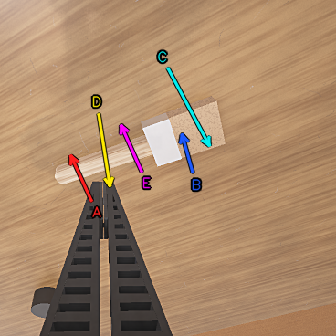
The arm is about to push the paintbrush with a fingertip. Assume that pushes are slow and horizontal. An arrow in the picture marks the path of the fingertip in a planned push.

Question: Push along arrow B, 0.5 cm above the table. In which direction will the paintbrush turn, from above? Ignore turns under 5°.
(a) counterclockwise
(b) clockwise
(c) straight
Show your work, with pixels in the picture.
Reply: The push goes from [192, 172] to [182, 134].
In the picture, it goes mostly up.
The center of mass is at [150, 144].
The push's line passes right of the center of mass.
Pushing up, right of the center of mass, turns it counterclockwise.
Answer: a
